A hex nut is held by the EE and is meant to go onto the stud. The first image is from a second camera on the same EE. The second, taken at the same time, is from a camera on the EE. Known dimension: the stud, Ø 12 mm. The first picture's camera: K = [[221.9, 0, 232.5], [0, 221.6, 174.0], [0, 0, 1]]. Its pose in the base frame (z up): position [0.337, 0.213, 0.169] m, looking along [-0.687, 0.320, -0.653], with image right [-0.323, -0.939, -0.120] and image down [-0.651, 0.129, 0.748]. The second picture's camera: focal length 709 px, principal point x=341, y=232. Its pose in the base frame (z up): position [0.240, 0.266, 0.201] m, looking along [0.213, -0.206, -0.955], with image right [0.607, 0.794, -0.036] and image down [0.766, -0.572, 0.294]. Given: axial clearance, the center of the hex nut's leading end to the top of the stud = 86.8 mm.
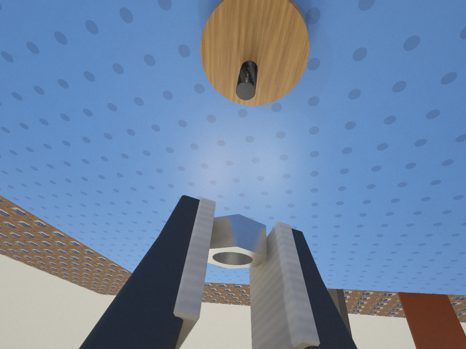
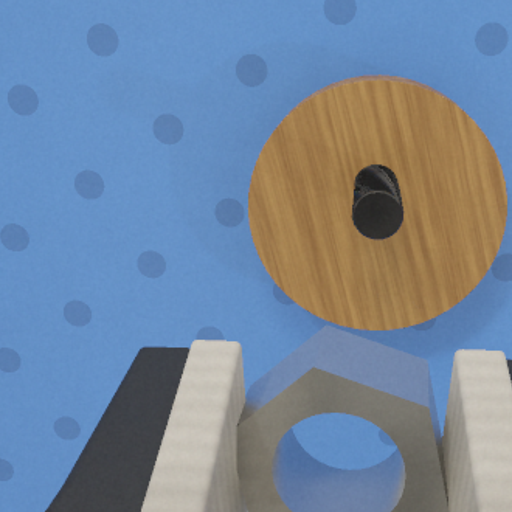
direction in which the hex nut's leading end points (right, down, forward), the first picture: [0.07, -0.78, 0.62]
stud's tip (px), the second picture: x=377, y=215
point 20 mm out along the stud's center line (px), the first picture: x=242, y=110
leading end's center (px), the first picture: x=234, y=228
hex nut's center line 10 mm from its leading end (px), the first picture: x=232, y=258
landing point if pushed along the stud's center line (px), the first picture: x=251, y=96
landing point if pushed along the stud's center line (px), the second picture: x=358, y=208
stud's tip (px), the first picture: x=245, y=91
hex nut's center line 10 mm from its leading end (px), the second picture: x=338, y=472
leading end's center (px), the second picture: x=347, y=418
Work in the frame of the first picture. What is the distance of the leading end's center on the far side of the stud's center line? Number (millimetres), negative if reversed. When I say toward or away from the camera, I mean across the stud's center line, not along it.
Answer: 2.7
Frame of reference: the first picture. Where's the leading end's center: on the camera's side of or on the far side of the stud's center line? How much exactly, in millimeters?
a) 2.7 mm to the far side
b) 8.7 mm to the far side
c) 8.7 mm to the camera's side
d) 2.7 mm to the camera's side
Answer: a
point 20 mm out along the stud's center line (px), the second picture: x=379, y=243
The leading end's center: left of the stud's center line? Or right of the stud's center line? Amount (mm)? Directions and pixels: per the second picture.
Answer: left, 4.4 mm
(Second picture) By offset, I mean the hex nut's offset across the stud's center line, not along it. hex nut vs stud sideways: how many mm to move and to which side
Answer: 4.4 mm, right
